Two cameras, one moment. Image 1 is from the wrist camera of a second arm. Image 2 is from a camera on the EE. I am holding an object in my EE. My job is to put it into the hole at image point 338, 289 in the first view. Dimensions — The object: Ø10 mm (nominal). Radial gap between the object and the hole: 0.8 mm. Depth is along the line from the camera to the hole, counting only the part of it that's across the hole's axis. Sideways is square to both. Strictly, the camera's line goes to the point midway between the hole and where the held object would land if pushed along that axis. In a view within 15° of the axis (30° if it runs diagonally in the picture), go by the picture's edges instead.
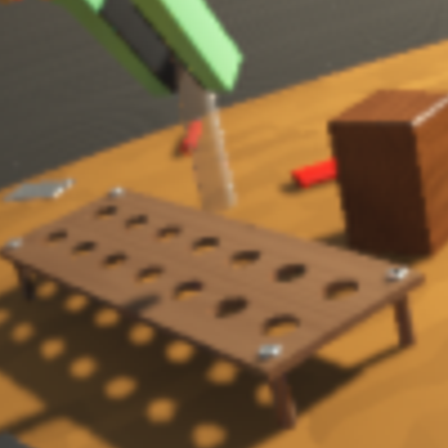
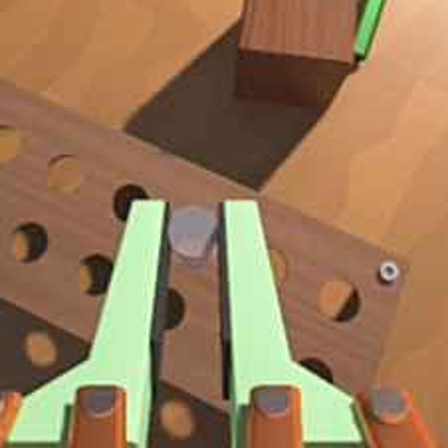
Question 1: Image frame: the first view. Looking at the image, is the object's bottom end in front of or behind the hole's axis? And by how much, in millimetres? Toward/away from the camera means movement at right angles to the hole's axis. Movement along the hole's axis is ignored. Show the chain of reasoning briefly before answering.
Tip at (219, 206), hole at (338, 289)
Gap along the axis ≈ 20.1 mm
Pushed straight in, it lands at (234, 268)
Its miss has a component of 45.3 px away from the viewer
Scale that way ≈ 1.45 px/mm
Offset = 45.3 / 1.45 = 31.2 mm
So: Behind, 31.2 mm
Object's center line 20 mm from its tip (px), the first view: (205, 142)
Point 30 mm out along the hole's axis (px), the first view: (318, 188)
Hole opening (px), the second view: (340, 300)
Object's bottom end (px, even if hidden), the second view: (196, 251)
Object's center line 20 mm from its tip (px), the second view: (195, 243)
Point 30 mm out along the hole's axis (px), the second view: (361, 298)
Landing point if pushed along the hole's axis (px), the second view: (198, 257)
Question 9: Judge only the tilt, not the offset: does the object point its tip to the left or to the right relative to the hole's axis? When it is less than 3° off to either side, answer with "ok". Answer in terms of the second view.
ok
